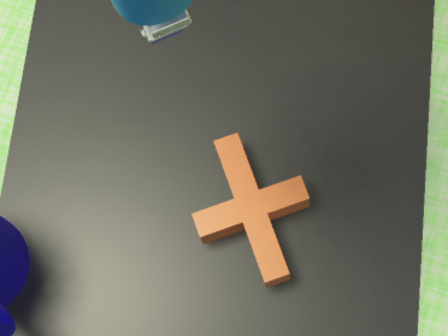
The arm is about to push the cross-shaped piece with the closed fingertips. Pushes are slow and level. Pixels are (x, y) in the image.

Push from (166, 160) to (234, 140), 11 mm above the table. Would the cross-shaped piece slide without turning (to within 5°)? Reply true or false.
false
